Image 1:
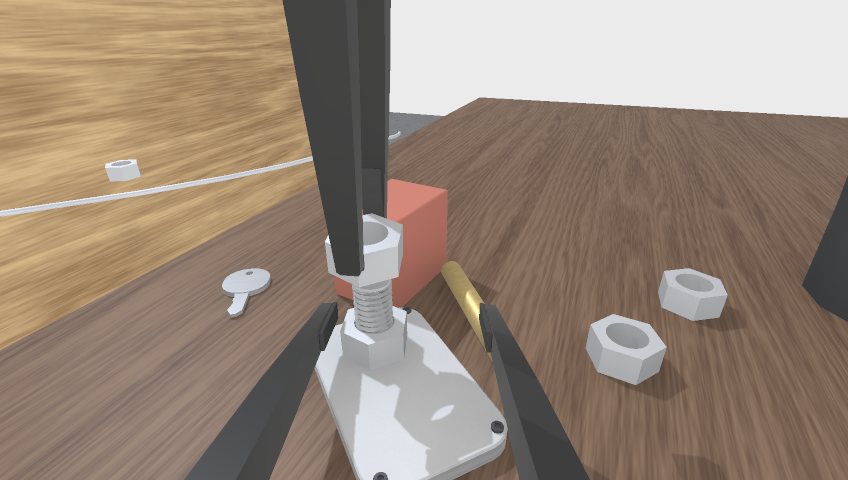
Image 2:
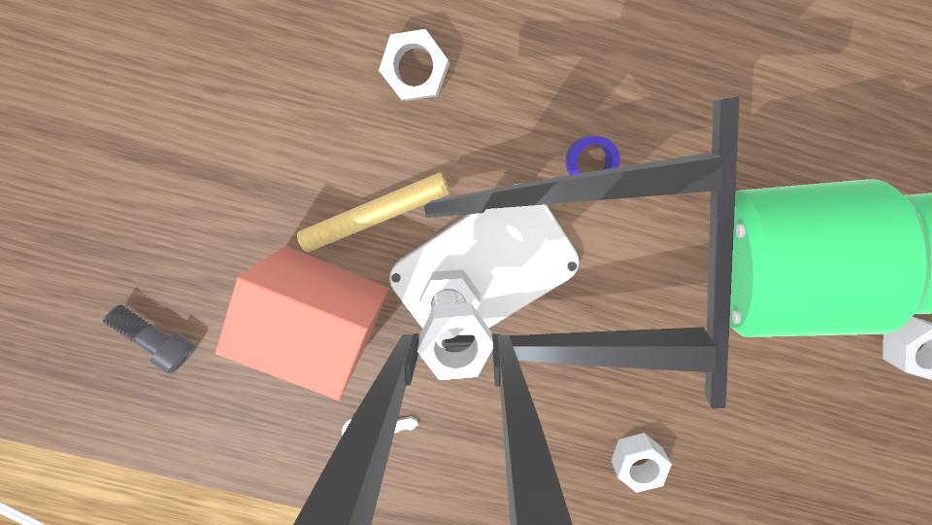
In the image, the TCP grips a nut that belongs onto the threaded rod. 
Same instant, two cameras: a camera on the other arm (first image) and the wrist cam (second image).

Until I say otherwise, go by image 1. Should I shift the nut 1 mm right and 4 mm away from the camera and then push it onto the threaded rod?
No. Tilt the nut's rear end 5° away from the camera, pivoting on its leading end. Then make that move, and guide it straight on.
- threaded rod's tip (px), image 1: (371, 279)
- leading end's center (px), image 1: (367, 263)
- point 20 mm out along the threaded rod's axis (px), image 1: (368, 234)
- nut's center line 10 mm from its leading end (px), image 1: (365, 241)
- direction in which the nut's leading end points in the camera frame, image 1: [-0.01, 0.85, 0.52]
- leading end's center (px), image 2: (454, 333)
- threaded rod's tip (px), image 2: (445, 323)
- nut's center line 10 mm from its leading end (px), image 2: (455, 344)
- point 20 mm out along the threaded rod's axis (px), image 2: (442, 345)
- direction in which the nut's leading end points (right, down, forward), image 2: [-0.06, -0.26, 0.96]
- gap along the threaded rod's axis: 10 mm
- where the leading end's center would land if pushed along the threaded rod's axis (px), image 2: (456, 323)
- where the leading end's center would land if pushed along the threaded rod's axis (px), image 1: (368, 285)
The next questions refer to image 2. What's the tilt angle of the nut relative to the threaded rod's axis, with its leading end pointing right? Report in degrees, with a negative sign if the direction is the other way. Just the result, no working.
-4
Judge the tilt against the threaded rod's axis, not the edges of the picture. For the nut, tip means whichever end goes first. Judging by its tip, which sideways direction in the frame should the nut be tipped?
Right
